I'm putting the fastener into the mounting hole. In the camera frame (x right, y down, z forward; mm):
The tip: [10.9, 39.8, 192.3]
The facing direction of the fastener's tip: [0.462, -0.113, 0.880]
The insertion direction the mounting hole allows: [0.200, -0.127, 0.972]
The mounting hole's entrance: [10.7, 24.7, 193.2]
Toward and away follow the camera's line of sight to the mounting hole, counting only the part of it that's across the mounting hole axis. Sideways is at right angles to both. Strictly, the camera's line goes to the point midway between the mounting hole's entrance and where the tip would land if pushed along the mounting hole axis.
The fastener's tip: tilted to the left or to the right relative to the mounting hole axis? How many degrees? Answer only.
14 degrees right

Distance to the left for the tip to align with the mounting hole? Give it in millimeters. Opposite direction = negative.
7.1

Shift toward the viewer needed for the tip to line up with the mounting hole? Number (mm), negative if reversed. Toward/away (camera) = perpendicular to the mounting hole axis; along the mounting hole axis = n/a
13.1
